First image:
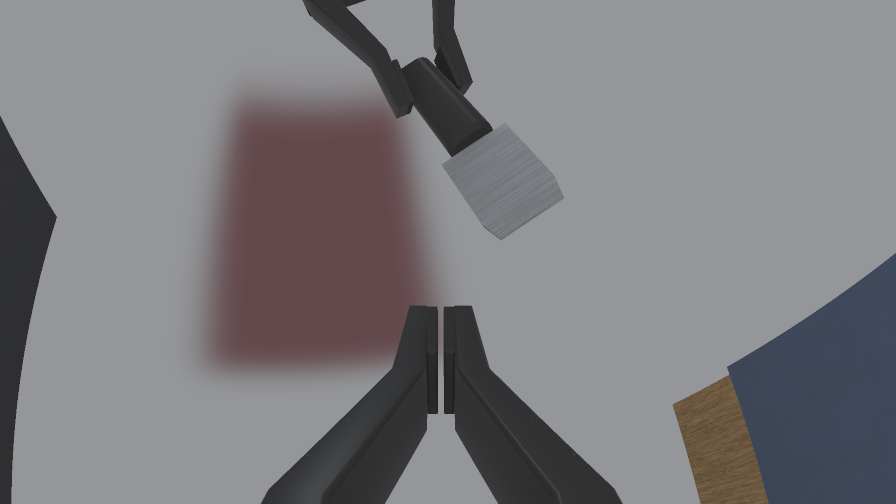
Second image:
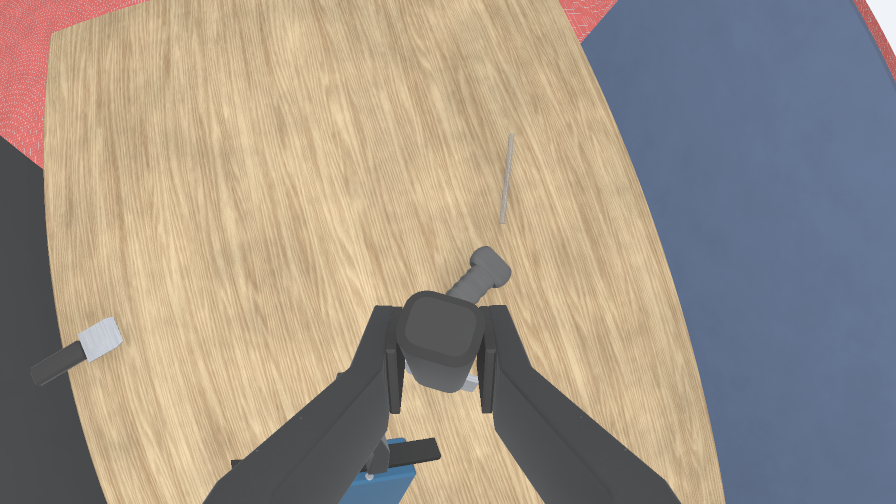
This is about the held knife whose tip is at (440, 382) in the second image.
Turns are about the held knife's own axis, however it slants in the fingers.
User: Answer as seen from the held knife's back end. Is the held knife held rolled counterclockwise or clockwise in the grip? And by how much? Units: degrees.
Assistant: clockwise, 17°
